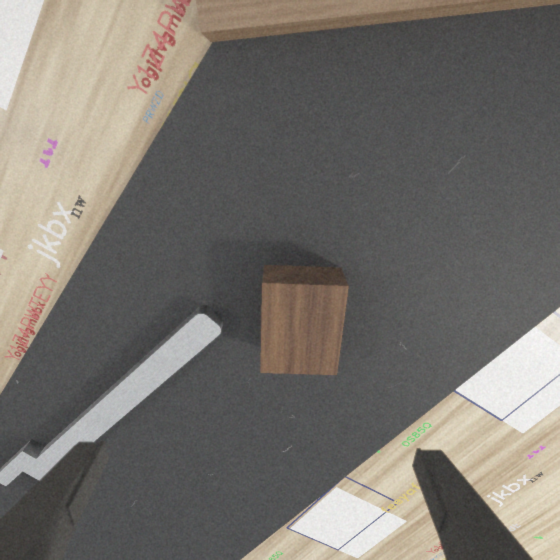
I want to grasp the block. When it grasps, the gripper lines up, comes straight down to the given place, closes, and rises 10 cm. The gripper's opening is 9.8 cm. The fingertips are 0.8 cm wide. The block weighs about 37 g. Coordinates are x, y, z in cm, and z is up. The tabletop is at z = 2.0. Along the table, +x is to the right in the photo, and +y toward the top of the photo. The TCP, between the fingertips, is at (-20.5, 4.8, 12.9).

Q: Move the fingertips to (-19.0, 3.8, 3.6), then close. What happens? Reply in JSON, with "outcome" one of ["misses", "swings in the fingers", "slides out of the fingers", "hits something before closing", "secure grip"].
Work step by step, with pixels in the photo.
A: Open fingertips: (208, 323) and (381, 328)
Their height above the table: 1.6 cm
Way in: clear.
The fingers overlap it by 0.9 cm from their tips.
Width at the pads: 4.3 cm
Once gripped, the pads press on it head-on.
Weight: about 37 g
Center of mass: (300, 320), 0.2 cm horizontally from the middle of where it's gripped
The pads can hold that.
Answer: {"outcome": "secure grip"}

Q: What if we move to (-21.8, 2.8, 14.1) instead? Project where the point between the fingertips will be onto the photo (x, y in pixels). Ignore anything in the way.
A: (216, 532)

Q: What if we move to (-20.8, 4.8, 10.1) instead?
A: (256, 392)

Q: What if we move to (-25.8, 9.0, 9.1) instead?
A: (118, 284)
